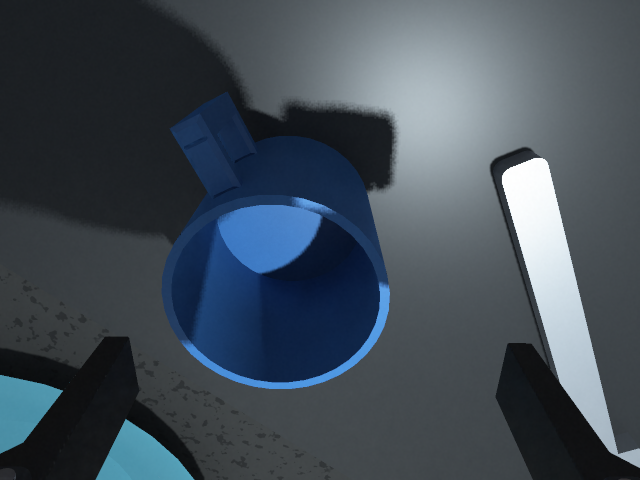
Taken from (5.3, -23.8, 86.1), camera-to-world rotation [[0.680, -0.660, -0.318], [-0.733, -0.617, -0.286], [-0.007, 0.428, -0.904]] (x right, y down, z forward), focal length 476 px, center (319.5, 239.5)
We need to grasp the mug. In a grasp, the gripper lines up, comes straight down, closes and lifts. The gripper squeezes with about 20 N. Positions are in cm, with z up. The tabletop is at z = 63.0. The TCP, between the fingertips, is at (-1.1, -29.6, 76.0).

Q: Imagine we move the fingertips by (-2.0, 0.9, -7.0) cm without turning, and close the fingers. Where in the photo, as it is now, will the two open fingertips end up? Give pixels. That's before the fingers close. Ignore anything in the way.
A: (151, 267) and (391, 271)

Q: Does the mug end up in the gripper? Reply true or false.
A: true

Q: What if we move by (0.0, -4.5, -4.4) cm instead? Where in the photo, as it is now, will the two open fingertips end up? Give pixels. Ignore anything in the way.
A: (275, 352) and (535, 356)
